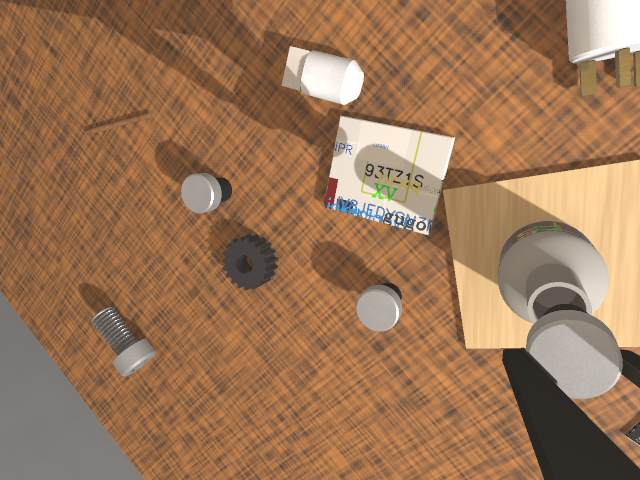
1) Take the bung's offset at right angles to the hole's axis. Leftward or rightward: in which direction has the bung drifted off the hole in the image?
Rightward
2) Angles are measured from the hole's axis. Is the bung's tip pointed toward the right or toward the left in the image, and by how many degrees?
Toward the right, 2.5°
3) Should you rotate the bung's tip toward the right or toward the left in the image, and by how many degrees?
Toward the left, 2.5°
